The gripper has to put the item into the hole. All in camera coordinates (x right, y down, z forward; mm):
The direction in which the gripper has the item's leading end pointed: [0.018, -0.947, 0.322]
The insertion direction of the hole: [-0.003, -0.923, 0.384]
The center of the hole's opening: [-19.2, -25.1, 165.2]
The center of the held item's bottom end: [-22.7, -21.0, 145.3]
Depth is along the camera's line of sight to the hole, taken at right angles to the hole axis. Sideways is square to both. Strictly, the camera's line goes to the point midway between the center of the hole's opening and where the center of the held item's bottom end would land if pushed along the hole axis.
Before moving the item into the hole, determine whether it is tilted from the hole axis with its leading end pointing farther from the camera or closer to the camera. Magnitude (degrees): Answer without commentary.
4° closer

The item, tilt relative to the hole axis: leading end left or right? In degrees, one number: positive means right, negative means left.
1

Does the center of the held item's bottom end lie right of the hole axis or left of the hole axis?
Left

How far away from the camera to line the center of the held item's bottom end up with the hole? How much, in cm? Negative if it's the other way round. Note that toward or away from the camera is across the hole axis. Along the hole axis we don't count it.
1.6
